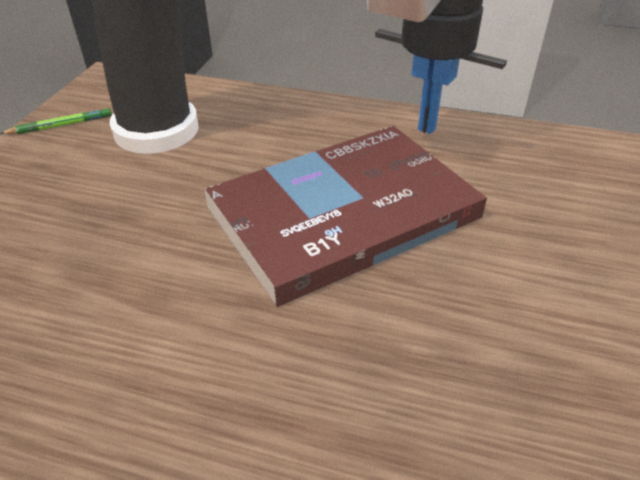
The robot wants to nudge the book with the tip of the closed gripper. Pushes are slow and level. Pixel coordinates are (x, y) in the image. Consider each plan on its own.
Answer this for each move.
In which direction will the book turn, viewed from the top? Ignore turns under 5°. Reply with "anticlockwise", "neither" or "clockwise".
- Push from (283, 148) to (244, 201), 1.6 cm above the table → anticlockwise
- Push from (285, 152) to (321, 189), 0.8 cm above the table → neither
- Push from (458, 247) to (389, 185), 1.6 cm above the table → anticlockwise
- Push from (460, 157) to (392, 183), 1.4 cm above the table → neither
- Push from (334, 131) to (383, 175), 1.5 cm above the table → clockwise
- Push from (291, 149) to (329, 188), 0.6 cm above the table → neither
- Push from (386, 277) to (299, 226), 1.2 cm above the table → clockwise
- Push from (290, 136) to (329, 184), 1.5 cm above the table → neither
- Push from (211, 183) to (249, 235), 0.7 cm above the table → anticlockwise
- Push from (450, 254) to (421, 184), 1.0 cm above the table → anticlockwise
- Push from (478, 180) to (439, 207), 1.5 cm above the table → clockwise
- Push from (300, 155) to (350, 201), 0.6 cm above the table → clockwise
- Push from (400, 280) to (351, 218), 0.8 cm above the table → neither
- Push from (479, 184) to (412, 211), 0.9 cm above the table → clockwise
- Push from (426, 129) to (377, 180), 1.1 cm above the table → neither
